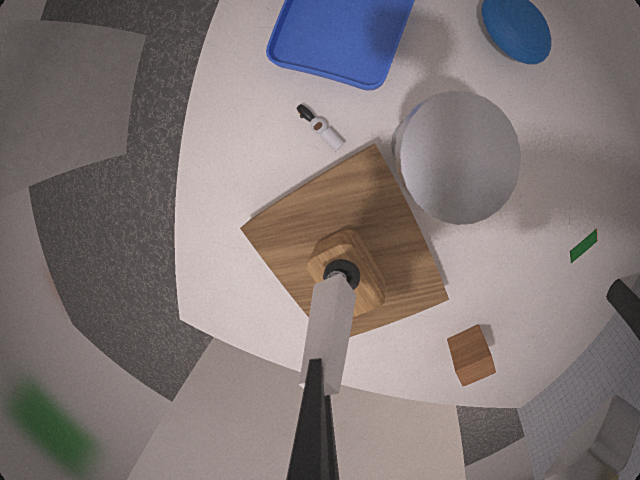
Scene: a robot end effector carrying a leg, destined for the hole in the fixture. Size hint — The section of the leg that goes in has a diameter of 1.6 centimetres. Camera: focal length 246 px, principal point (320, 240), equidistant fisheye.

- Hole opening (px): (341, 278)
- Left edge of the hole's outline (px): (331, 276)
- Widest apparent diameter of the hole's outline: 20 px
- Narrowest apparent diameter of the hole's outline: 17 px
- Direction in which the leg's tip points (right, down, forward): [0.15, -0.48, 0.87]
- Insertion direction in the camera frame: [0.17, -0.42, 0.89]
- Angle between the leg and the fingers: 10 degrees
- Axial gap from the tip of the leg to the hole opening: 5.8 mm
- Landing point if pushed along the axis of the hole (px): (337, 274)
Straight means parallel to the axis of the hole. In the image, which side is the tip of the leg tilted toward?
Left
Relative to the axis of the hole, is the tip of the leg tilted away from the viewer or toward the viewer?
Toward
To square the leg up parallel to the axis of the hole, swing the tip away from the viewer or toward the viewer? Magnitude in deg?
Away, 3 degrees
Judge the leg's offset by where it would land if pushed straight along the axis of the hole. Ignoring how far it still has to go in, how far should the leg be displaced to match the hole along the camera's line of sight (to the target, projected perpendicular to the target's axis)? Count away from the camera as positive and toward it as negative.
+3.3 mm
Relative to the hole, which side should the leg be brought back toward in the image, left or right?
Right
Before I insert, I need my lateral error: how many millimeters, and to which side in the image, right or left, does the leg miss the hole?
3.6 mm, left
